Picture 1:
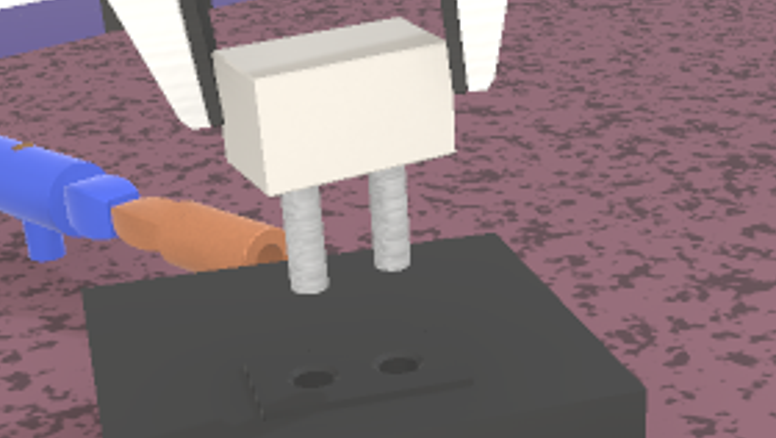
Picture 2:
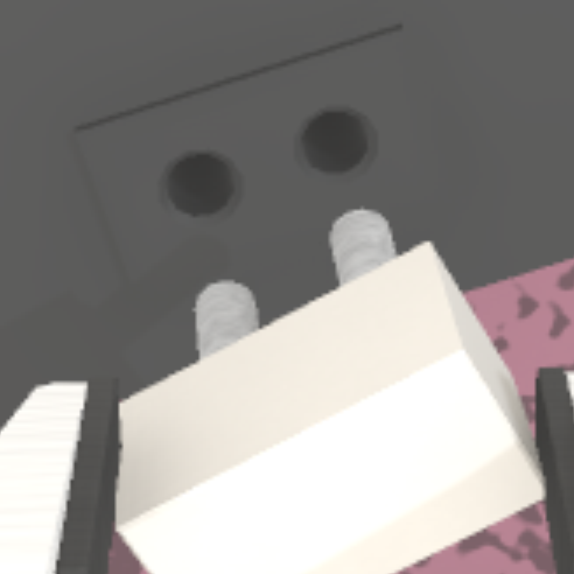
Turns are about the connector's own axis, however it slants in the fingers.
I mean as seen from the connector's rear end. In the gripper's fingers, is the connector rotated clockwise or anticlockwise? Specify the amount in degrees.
Anticlockwise, 27°
